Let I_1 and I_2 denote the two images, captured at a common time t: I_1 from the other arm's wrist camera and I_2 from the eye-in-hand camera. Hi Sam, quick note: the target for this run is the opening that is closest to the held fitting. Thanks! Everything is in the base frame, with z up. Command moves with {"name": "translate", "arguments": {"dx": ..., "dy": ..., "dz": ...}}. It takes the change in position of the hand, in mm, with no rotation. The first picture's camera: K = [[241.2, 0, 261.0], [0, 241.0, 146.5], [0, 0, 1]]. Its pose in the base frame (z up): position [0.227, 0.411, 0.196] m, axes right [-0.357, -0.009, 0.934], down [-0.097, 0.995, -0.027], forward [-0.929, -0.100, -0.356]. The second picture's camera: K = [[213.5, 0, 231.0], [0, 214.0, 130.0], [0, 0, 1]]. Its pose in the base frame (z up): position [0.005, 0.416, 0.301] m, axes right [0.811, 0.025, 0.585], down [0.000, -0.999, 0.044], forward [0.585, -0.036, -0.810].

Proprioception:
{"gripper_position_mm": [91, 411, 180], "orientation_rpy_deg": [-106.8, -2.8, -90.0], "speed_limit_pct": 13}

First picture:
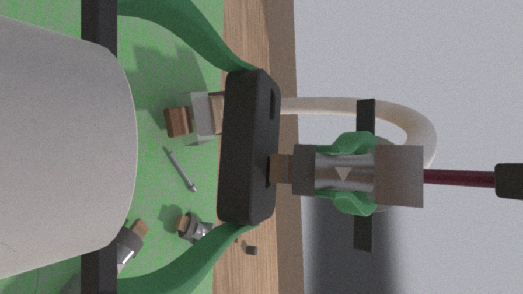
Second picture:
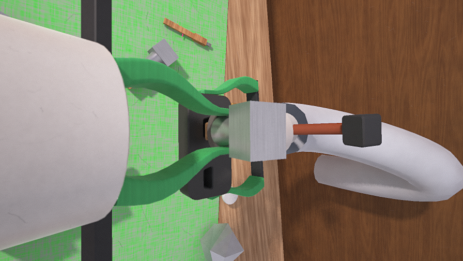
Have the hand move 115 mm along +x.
{"name": "translate", "arguments": {"dx": 115, "dy": 0, "dz": 0}}

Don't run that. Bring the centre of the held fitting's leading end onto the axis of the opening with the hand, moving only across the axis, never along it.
{"name": "translate", "arguments": {"dx": 0, "dy": 3, "dz": 0}}
